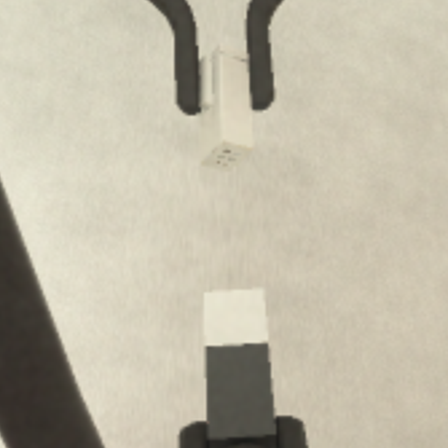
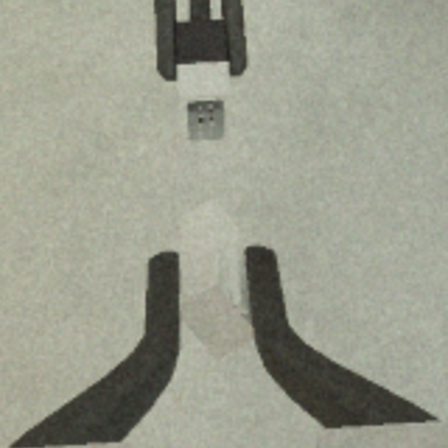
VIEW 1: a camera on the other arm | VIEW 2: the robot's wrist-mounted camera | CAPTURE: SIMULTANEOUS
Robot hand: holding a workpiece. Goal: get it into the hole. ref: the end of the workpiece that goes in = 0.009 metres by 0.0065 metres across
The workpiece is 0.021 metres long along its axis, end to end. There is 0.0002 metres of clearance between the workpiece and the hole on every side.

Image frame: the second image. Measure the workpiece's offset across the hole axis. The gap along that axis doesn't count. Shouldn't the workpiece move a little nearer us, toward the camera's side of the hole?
No

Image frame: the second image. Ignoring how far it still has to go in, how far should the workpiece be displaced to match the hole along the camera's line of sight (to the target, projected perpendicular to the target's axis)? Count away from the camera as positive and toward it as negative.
+4 mm

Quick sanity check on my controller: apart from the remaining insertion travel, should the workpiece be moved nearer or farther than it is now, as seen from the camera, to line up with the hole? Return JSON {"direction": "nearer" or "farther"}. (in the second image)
{"direction": "farther"}

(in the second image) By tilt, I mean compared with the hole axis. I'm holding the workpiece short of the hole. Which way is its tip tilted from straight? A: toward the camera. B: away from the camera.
B

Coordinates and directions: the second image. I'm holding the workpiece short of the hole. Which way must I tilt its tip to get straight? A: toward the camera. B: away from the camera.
A

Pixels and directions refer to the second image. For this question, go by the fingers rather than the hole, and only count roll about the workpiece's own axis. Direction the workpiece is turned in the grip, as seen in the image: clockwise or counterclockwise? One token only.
counterclockwise

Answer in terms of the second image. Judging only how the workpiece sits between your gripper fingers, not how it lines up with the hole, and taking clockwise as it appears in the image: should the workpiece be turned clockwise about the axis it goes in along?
Yes

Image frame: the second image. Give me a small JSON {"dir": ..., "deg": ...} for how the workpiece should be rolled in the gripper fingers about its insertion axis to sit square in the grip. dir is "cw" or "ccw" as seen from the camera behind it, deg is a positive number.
{"dir": "cw", "deg": 31}

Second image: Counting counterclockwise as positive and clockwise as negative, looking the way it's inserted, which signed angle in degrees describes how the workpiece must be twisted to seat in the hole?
-31°

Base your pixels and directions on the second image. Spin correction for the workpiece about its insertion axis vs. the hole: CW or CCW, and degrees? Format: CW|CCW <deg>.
CW 31
